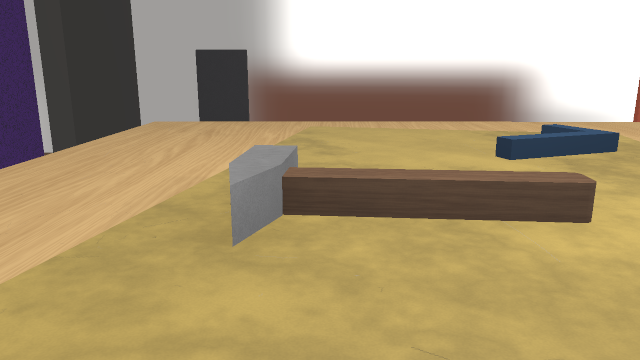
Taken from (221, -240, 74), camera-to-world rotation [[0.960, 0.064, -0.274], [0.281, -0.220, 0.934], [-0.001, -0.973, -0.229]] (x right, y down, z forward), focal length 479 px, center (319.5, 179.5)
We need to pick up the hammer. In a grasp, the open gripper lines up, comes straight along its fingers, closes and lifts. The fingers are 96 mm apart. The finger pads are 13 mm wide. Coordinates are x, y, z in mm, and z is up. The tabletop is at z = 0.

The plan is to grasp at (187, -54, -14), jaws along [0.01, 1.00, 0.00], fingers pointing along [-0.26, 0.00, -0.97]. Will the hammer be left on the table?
Yes.
